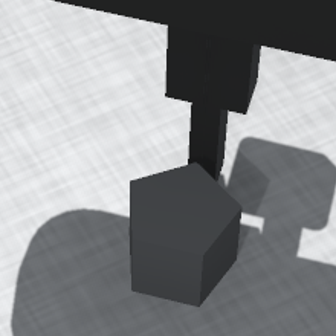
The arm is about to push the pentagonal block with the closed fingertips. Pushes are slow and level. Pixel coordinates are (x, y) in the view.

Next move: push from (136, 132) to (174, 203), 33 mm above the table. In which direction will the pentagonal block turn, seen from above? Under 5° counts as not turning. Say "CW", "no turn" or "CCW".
no turn
